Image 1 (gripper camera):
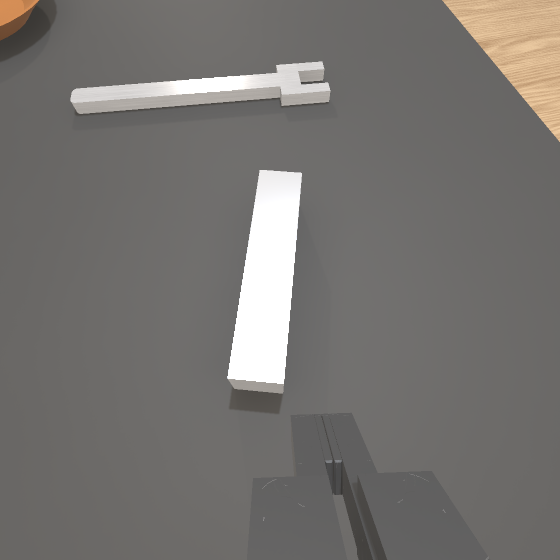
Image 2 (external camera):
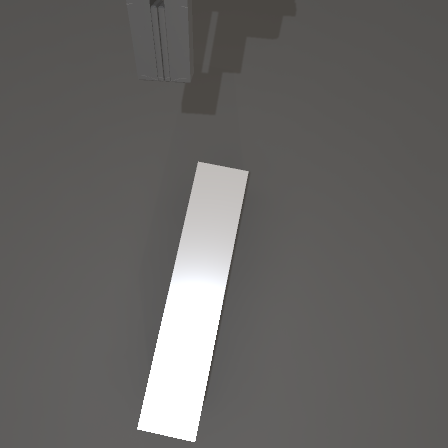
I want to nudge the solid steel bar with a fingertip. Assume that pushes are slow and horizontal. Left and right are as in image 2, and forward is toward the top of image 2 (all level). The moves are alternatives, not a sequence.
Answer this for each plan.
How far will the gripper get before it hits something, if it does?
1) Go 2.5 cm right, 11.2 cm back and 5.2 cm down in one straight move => About 8.8 cm
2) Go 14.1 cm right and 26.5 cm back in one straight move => All the way
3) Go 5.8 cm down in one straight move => All the way
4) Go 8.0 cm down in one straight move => About 6.8 cm
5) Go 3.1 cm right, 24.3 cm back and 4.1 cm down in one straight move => All the way
